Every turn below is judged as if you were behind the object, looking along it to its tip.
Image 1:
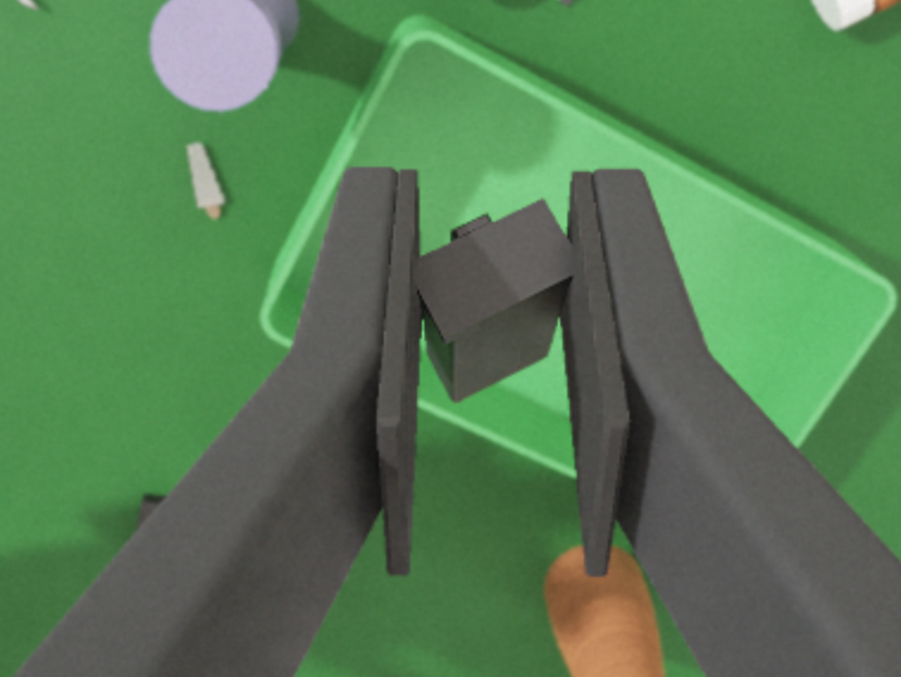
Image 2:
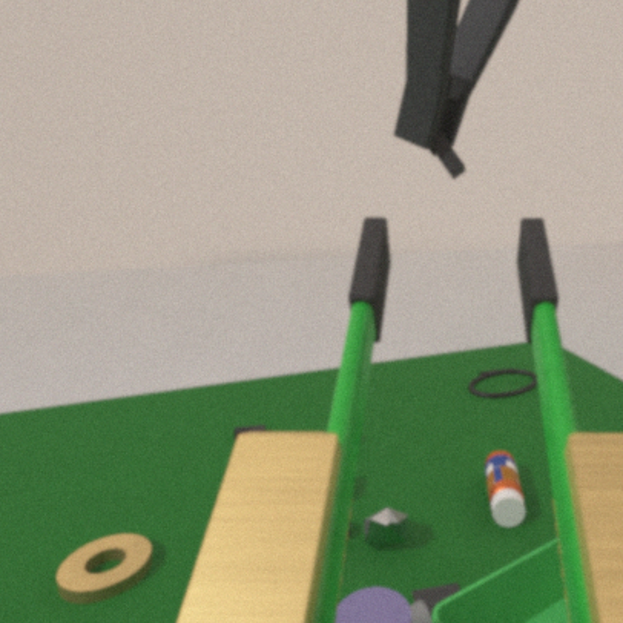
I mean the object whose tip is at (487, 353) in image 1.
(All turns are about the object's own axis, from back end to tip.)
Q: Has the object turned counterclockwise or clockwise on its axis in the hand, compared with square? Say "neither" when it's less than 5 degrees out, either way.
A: Counterclockwise
